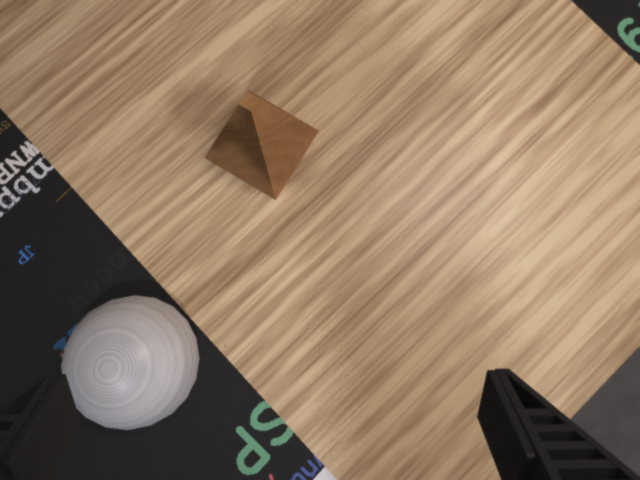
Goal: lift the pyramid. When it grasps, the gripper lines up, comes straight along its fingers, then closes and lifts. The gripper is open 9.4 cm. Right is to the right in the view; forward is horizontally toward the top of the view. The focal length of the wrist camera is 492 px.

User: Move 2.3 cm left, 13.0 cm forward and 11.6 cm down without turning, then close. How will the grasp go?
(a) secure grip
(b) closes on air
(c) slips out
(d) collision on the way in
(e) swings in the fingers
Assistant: c
